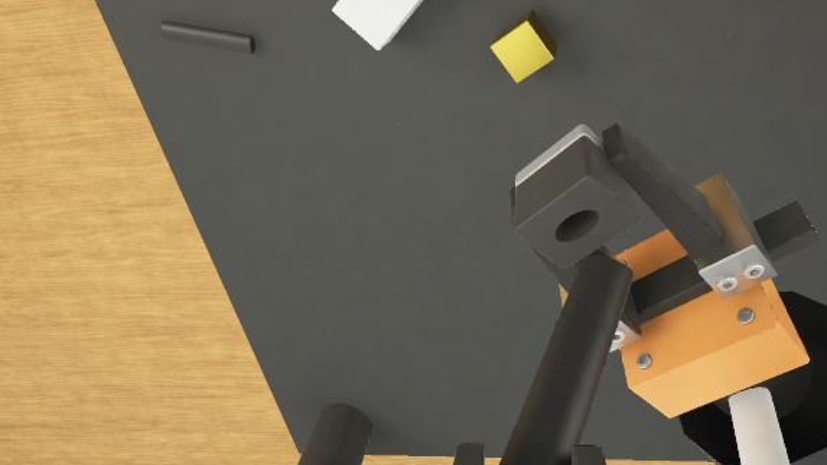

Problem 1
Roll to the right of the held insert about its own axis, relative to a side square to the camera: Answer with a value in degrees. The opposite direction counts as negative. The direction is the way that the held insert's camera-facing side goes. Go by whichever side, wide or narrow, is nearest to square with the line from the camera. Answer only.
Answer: -6
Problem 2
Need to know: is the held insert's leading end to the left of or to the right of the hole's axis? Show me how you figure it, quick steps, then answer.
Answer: Tip at (608, 265), hole at (576, 226)
Gap along the axis ≈ 6.8 mm
Pushed straight in, it lands at (605, 245)
Its miss has a component of 26.6 px to the right
Scale that way ≈ 4.06 px/mm
Offset = 26.6 / 4.06 = 6.6 mm
Answer: Right
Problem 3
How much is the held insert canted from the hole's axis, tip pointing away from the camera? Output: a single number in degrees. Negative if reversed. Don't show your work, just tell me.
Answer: -1
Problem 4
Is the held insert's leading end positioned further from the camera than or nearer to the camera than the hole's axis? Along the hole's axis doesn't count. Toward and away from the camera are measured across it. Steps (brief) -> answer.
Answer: Tip at (608, 265), hole at (576, 226)
Gap along the axis ≈ 6.8 mm
Pushed straight in, it lands at (605, 245)
Its miss has a component of 22.7 px further from the camera
Scale that way ≈ 2.99 px/mm
Offset = 22.7 / 2.99 = 7.6 mm
Answer: Further
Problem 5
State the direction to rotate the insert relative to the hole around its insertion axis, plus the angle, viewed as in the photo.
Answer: counterclockwise, 47°
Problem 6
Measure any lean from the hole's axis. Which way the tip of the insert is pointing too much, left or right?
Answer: It points too much to the right.
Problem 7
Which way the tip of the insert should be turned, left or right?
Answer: It should be turned to the left.
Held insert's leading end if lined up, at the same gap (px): (578, 245)
